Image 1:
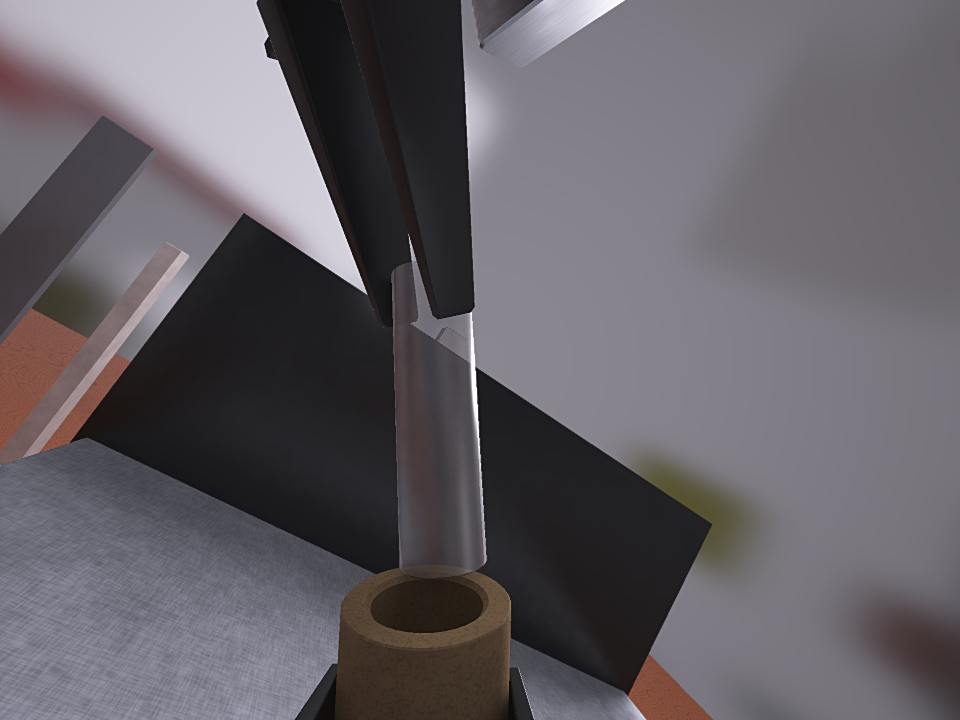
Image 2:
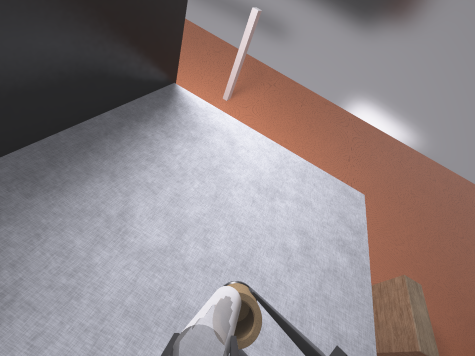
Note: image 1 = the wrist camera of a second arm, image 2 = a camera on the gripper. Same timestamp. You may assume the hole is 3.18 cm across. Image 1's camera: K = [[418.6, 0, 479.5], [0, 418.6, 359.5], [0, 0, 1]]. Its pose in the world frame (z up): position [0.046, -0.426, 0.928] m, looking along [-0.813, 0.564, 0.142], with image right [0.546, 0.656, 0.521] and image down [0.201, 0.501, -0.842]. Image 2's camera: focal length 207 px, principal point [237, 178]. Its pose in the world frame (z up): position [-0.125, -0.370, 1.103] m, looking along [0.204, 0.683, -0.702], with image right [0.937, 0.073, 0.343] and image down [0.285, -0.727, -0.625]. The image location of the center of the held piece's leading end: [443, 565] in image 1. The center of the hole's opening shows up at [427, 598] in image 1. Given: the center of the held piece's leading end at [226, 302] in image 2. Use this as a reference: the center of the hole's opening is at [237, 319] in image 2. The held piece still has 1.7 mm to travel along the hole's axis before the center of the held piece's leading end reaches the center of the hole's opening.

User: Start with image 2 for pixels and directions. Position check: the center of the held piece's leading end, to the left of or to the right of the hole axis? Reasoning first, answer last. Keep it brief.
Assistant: Tip at [226, 302], hole at [237, 319]
Gap along the axis ≈ 1.7 mm
Pushed straight in, it lands at [226, 301]
Its miss has a component of 10.1 px to the left
Scale that way ≈ 1.04 px/mm
Offset = 10.1 / 1.04 = 9.7 mm
Answer: Left
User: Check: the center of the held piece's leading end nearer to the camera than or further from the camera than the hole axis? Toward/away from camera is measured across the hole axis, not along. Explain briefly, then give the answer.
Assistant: Image 2: tip at [226, 302], hole at [237, 319]
Image 1: tip at [443, 565], hole at [427, 598]
Let g be the gap along the axis, d the offset away from image 2's camera, and s the offset to the right in image 2
s ≈ -9.7 mm
In image 2 it looks -15.3 mm out along the axis: 0.3 g + 0.95 d + 0.07 s = -15.3
In image 1 it looks 9.2 mm out along the axis: 0.9 g - 0.3 d - 0.31 s = 9.2
Solving: g = 1.6 mm, d = -15.9 mm
Answer: Nearer
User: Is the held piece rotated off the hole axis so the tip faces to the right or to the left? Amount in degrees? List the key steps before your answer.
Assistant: Tip at [226, 302]
50 mm back along its center line: [217, 320]
If it were straight, that would be at [225, 320]
The difference has a component of 8.6 px to the left
At about 1.37 px/mm, that's 8.6 / 1.37 = 6.3 mm
Its rear end leans asin(6.3 / 50) = 7° that way, so its tip points to the right
Answer: Right, 7°
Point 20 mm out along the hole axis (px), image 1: [430, 526]
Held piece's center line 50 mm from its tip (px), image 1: [436, 413]
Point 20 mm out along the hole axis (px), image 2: [238, 328]
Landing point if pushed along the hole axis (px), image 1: [443, 571]
